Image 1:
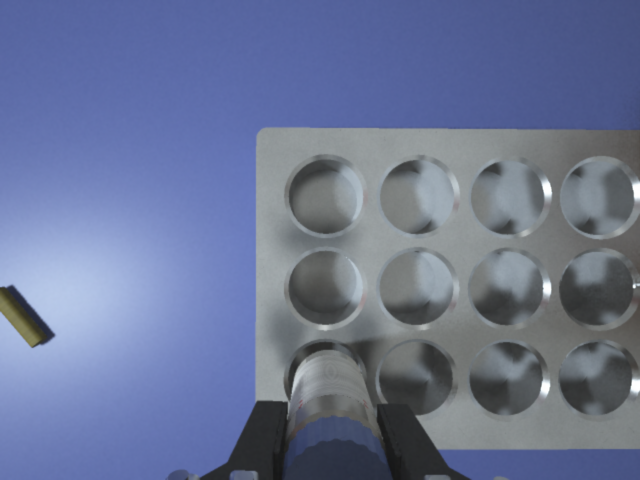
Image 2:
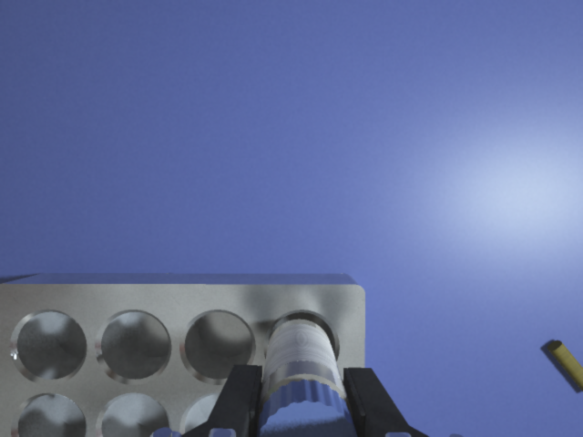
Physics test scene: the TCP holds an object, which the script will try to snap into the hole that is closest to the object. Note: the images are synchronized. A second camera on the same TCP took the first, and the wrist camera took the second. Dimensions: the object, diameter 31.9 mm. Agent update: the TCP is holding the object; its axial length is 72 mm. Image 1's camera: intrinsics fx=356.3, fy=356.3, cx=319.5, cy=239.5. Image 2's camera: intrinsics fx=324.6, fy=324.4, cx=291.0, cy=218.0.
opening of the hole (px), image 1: [325, 380]
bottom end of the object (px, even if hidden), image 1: [328, 382]
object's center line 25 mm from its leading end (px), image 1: [330, 409]
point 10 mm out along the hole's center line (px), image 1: [325, 389]
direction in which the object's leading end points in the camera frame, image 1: [-0.01, -0.01, 1.00]
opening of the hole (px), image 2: [301, 347]
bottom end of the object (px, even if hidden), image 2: [299, 349]
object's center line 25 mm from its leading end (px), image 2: [301, 373]
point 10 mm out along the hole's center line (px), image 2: [302, 356]
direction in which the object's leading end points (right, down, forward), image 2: [-0.01, -0.01, 1.00]
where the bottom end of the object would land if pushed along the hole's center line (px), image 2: [299, 347]
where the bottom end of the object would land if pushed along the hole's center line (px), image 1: [328, 380]
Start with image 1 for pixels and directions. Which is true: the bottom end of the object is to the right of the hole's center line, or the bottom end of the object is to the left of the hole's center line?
right
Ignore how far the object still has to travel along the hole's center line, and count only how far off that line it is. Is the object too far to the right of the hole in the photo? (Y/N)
Y
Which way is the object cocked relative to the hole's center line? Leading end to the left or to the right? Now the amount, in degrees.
0 deg
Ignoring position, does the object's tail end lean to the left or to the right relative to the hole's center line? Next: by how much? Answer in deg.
0 deg
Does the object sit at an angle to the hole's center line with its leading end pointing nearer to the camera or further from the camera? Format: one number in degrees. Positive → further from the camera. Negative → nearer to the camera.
0
